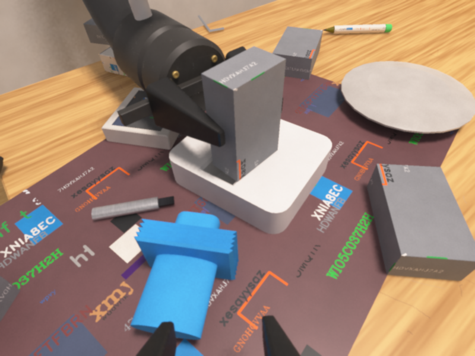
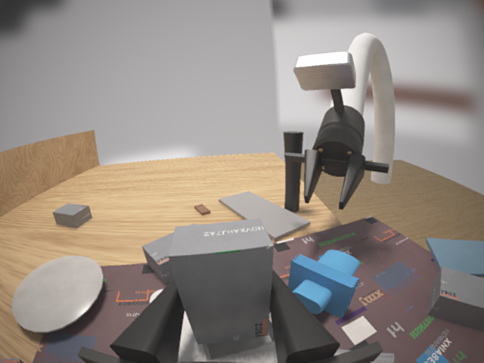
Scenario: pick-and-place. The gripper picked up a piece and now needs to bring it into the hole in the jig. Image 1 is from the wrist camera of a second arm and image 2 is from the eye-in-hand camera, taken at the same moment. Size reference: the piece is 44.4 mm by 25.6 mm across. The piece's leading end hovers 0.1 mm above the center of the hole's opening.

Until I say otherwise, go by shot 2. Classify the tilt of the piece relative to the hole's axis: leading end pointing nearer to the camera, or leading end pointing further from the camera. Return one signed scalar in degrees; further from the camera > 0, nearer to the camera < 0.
0
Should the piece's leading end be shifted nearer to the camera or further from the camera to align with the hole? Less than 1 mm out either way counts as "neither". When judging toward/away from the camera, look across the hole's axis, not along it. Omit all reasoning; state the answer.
nearer
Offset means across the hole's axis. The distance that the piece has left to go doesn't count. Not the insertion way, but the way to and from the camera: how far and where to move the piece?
6.1 mm closer to the camera
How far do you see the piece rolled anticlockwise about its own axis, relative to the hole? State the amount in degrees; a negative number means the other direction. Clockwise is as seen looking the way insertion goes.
-10
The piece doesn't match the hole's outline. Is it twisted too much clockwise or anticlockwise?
clockwise
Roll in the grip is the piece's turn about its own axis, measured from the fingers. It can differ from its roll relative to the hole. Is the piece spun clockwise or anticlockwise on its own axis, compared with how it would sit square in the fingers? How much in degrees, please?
anticlockwise, 7°
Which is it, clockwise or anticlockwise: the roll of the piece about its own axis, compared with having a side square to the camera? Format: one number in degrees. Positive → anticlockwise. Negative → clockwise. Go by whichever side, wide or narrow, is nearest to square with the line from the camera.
0
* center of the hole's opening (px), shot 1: (235, 156)
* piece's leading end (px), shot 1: (245, 157)
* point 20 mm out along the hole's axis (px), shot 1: (234, 136)
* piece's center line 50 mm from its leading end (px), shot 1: (245, 101)
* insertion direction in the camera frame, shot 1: [0.03, 0.67, 0.75]
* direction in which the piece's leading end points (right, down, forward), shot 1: [0.03, 0.67, 0.75]
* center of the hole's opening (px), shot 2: (239, 332)
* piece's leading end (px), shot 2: (230, 325)
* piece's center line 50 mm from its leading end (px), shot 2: (223, 273)
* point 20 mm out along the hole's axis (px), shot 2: (237, 315)
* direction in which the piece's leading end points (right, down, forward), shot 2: [0.05, 0.95, 0.31]
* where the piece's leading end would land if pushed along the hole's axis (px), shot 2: (230, 326)
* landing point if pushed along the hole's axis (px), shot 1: (245, 157)
